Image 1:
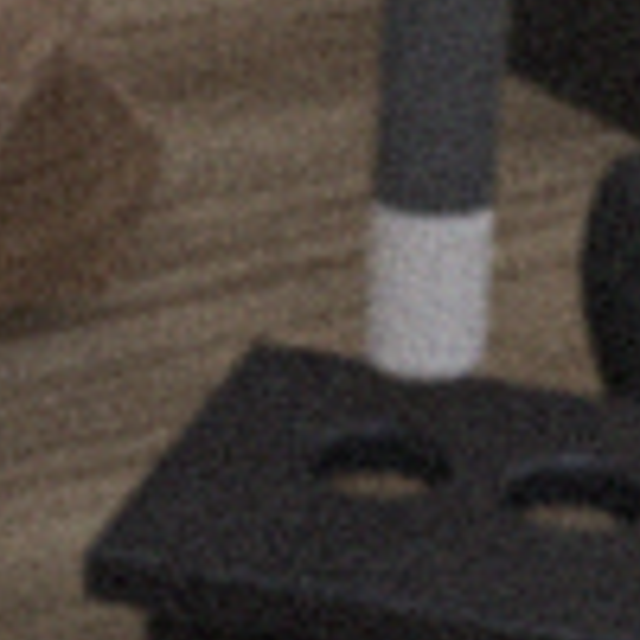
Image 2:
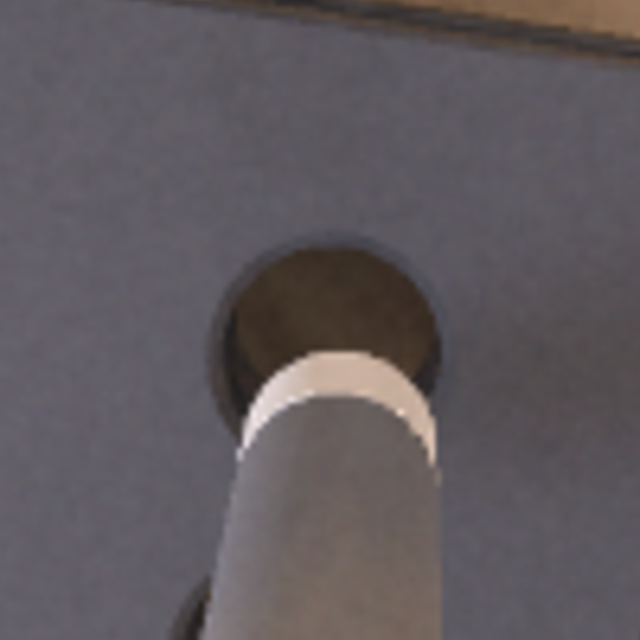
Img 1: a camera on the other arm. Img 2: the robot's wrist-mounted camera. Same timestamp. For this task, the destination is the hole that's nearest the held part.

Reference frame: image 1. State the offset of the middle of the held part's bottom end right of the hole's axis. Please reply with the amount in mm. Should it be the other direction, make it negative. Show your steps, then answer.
Leading end at (422, 362), hole at (379, 457)
Gap along the axis ≈ 8.5 mm
Pushed straight in, it lands at (417, 458)
Its miss has a component of 37.2 px right
Scale that way ≈ 12.44 px/mm
Offset = 37.2 / 12.44 = 3.0 mm
=> 3.0

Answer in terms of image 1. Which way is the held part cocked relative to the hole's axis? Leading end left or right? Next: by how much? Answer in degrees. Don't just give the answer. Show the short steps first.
Leading end at (422, 362)
20 mm back along its center line: (437, 122)
If it were straight, that would be at (437, 122)
The difference has a component of 0.0 px right
At about 13.17 px/mm, that's 0.0 / 13.17 = 0.0 mm
Its rear end leans asin(0.0 / 20) = 0° that way
=> 0°
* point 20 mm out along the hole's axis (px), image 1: (392, 225)
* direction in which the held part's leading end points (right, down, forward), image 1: [-0.06, 0.89, 0.44]
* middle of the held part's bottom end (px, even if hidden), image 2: (340, 444)
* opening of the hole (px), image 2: (331, 359)
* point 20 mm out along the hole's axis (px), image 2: (324, 423)
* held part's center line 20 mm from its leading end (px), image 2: (333, 518)
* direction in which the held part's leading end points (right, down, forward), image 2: [0.02, -0.34, 0.94]
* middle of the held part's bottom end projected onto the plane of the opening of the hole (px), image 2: (342, 416)

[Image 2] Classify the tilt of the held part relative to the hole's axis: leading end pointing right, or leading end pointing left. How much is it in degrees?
0°
